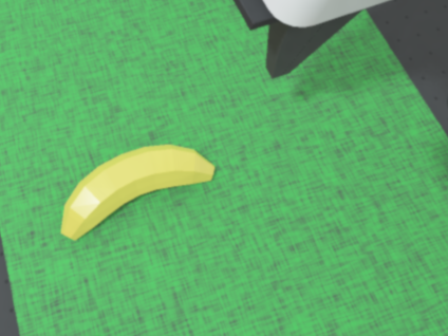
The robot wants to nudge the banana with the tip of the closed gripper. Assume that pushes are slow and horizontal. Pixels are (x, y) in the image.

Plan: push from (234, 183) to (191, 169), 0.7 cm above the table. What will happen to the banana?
It slides, and turns counterclockwise by about 15° (seen from above).
